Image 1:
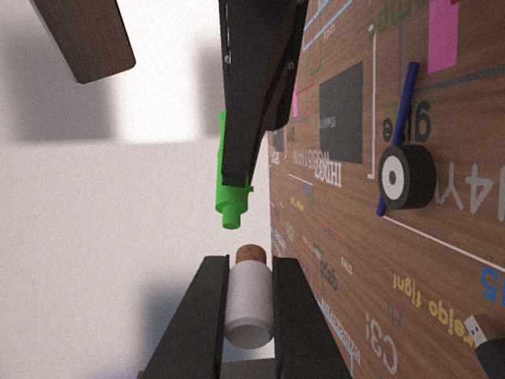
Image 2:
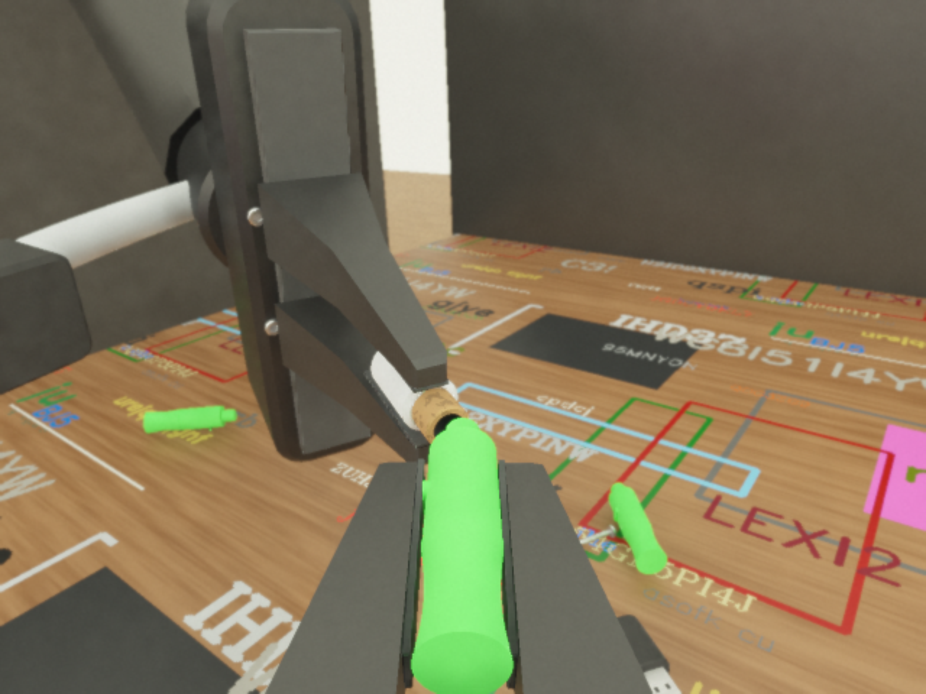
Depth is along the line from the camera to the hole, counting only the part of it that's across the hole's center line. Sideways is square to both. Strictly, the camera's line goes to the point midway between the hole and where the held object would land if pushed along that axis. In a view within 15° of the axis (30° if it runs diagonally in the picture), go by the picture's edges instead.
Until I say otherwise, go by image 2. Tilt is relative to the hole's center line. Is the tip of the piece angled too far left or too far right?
Too far right
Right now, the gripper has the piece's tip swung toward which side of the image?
Right
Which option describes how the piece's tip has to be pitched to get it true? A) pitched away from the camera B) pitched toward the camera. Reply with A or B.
B
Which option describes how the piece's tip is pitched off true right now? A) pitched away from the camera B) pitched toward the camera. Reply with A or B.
A
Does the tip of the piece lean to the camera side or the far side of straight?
It leans to the far side, by 16°.
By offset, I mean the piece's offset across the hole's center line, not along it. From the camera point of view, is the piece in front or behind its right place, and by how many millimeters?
In front, 6.8 mm
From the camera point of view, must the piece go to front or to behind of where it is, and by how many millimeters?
To behind, 6.8 mm
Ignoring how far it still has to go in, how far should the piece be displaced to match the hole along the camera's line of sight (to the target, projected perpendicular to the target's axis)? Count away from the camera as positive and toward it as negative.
+6.8 mm
